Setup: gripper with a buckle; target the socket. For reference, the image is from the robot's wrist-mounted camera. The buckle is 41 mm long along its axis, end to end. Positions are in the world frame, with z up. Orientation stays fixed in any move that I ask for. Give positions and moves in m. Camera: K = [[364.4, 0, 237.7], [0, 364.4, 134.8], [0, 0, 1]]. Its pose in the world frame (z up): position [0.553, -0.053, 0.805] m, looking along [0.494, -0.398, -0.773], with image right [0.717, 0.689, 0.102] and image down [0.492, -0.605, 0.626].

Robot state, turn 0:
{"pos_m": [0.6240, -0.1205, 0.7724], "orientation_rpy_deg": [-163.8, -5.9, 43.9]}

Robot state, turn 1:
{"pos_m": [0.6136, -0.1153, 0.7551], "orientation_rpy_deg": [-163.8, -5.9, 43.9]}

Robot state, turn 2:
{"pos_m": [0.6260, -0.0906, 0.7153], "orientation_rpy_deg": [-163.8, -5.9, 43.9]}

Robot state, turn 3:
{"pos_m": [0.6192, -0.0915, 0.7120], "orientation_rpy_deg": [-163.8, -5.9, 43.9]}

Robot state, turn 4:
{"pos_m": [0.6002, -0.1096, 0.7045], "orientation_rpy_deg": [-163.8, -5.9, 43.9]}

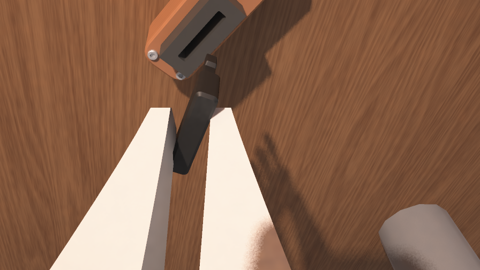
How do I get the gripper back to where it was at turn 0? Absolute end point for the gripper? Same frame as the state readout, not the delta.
[0.6240, -0.1205, 0.7724]
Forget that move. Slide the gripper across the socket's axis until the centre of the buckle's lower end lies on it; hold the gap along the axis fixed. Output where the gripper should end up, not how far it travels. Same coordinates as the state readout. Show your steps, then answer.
Now at [0.6002, -0.1096, 0.7045]
Move by [-0.0042, 0.0060, 0.0000]
x: 0.6002 - 0.0042 = 0.5960
y: -0.1096 + 0.0060 = -0.1036
z: 0.7045 + 0.0000 = 0.7045
Answer: [0.5960, -0.1036, 0.7045]
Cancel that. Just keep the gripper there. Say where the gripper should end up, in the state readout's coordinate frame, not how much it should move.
[0.6002, -0.1096, 0.7045]
